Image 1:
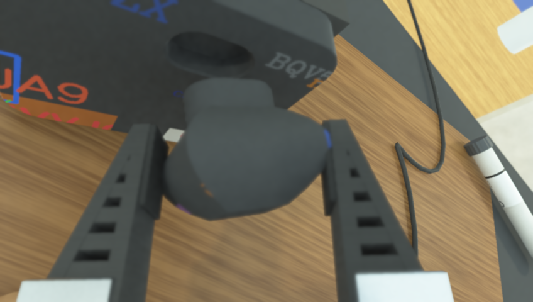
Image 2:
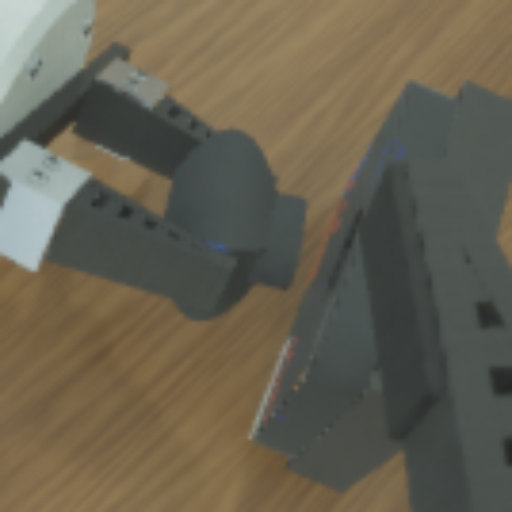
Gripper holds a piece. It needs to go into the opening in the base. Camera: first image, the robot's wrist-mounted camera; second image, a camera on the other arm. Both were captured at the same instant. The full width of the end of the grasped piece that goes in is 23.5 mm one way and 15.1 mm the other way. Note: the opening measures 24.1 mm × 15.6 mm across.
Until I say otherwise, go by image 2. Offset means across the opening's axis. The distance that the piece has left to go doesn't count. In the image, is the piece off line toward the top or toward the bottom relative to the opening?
Toward the bottom

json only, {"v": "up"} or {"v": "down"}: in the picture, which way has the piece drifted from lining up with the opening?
{"v": "down"}

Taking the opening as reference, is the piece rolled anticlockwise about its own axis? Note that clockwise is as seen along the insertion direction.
yes

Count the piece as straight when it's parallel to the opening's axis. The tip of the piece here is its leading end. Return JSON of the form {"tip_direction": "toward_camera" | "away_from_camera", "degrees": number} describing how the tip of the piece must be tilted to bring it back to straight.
{"tip_direction": "toward_camera", "degrees": 2}

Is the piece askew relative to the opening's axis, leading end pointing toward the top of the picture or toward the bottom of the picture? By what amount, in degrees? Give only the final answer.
11° up

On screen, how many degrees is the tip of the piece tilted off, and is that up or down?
11°, up

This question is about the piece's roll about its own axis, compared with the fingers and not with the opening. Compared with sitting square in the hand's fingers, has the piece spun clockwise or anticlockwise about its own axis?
clockwise

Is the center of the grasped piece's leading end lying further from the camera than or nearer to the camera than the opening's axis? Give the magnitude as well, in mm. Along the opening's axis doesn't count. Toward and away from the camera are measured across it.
4.1 mm nearer

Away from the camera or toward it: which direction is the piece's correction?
Away from the camera.

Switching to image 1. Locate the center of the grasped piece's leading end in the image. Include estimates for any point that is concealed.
(227, 91)

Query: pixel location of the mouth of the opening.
(210, 58)

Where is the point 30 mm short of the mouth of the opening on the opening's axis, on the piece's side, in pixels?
(211, 159)

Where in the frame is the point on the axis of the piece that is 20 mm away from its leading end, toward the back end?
(240, 165)

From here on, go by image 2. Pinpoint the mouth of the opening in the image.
(343, 255)

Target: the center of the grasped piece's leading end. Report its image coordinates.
(298, 244)

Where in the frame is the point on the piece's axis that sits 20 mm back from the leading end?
(214, 225)

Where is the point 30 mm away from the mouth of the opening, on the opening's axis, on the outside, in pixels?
(227, 206)

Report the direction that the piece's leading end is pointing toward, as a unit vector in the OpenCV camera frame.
[0.97, 0.21, -0.13]

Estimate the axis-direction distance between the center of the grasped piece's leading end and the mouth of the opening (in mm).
11.3

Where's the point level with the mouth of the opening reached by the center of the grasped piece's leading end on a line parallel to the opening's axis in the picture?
(342, 263)

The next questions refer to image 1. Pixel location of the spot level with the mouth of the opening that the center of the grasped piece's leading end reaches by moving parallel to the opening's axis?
(226, 56)

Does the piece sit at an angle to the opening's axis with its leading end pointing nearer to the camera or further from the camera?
nearer

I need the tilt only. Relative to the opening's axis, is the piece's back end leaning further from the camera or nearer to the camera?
further

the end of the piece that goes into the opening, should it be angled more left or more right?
right
